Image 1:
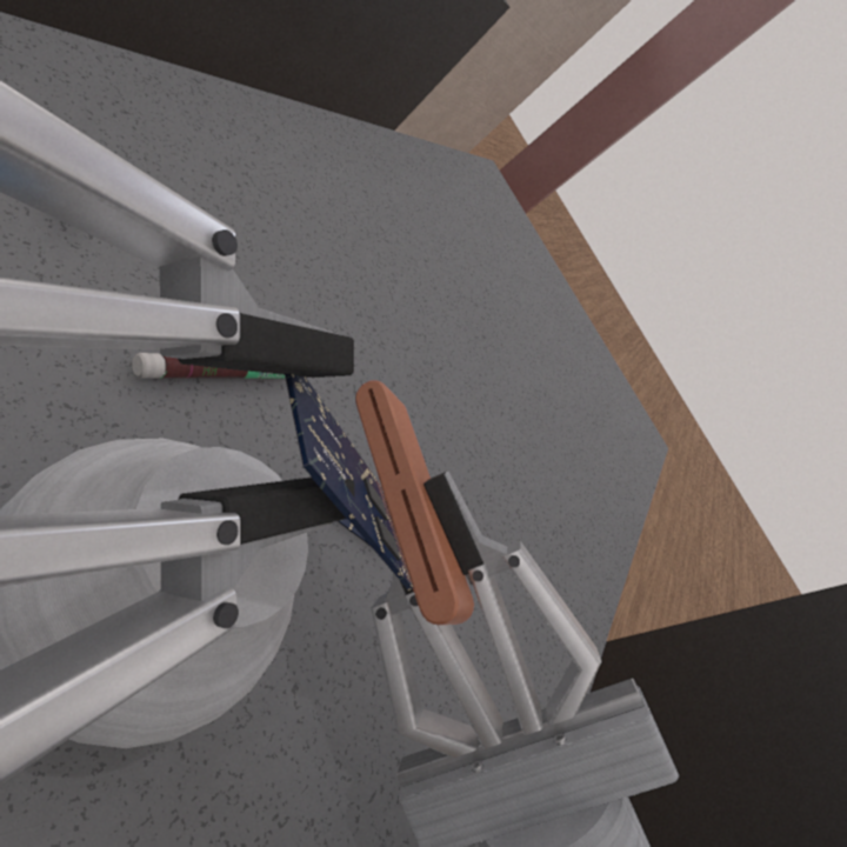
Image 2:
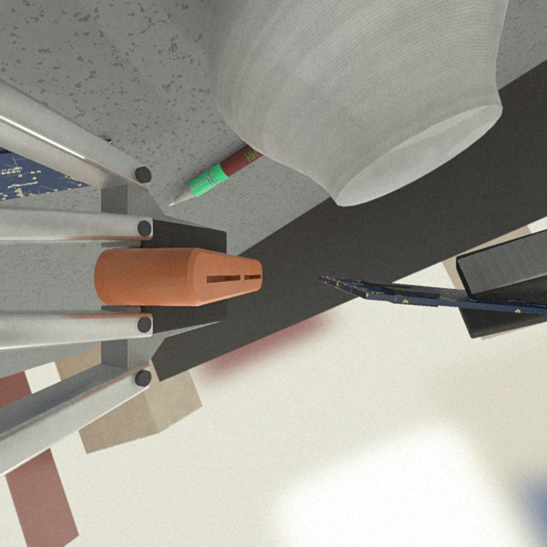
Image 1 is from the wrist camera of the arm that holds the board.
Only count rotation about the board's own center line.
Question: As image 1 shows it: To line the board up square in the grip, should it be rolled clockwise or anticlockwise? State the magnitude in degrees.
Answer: 32° clockwise
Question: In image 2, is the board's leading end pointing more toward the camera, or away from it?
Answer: Toward
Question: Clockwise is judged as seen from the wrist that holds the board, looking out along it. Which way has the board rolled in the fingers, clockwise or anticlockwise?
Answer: Anticlockwise
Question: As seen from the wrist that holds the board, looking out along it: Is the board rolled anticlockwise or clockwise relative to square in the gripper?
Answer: Anticlockwise
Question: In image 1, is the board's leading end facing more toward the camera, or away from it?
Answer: Away
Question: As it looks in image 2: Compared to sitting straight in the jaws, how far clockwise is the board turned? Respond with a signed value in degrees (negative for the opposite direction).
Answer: 32
